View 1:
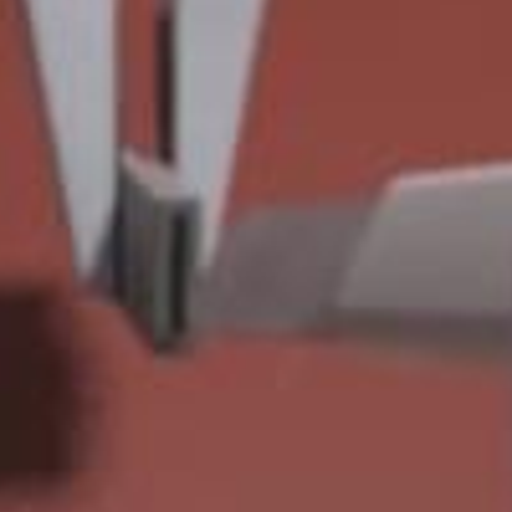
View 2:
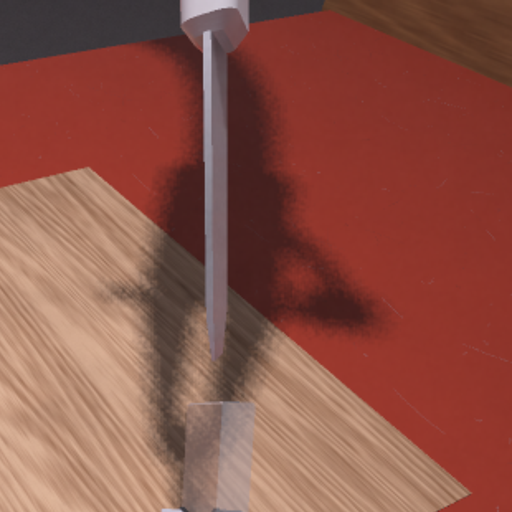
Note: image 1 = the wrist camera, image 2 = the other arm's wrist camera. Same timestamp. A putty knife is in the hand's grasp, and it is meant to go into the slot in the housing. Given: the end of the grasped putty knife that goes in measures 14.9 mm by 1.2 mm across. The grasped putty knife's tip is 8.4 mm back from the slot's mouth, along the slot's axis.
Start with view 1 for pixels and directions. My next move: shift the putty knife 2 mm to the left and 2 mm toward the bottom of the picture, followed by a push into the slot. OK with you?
No. Swing the putty knife's tail end 8° to the left and 11° toward the bottom of the picture, pivoting on its tip. Twist it 29° anticlockwise, as seen from its tail end. Then make that move, and slide it straight in.
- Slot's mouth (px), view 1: (177, 276)
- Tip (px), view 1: (205, 271)
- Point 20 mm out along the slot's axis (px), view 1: (211, 314)
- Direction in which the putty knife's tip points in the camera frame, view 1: [-0.29, 0.05, 0.96]
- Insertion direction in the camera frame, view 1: [-0.15, -0.16, 0.98]
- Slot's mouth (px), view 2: (218, 402)
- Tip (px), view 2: (217, 356)
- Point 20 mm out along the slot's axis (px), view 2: (225, 294)
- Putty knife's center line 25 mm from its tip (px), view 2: (216, 210)
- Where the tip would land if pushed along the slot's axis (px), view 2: (214, 402)
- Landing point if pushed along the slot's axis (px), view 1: (191, 256)

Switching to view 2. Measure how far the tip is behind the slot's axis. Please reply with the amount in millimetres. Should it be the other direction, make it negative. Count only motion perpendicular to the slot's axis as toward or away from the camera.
-3

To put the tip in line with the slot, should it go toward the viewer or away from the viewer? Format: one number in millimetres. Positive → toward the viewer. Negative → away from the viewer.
-3
